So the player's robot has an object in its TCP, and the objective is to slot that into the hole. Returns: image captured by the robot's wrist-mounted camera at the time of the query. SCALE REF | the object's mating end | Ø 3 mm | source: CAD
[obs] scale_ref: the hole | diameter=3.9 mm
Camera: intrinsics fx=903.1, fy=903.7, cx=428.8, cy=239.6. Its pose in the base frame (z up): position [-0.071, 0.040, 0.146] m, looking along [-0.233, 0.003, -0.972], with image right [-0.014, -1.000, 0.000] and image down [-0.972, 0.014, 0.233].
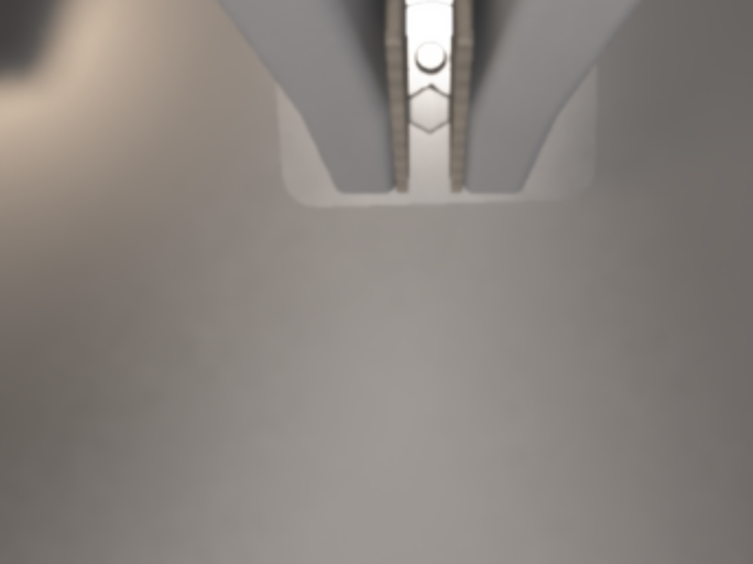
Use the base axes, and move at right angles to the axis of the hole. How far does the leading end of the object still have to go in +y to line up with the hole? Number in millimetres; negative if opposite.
-0.3
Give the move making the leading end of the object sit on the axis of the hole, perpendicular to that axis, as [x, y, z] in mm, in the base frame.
[4.6, -0.3, 0.0]
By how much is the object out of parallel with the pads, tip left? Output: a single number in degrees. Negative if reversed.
0
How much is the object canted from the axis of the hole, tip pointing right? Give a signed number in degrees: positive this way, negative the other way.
0
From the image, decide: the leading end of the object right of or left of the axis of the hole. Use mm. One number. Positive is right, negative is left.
-0.2
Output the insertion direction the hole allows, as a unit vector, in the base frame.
[0.00, 0.00, -1.00]
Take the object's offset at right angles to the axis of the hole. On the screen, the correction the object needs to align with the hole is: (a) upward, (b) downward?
(a) upward
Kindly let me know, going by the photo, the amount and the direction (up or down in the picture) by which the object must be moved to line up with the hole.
Up, 4.6 mm
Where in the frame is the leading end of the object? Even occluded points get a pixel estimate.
[429, 93]
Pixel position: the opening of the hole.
[430, 58]
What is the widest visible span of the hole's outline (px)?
29 px
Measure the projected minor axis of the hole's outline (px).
28 px
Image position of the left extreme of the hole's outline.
[416, 58]
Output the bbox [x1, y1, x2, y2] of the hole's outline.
[416, 44, 444, 72]
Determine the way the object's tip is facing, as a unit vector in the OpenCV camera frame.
[0.00, -0.23, 0.97]
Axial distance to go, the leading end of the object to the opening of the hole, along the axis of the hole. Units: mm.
Can't tell exactly when looking along the axis: about 0 to 7 mm. A look from the side would settle it.
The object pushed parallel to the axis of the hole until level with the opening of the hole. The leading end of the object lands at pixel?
[429, 91]
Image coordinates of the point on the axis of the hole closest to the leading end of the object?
[430, 58]
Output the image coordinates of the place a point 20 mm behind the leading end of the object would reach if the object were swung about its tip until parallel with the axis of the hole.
[429, 106]
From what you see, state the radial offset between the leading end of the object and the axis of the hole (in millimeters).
4.6 mm
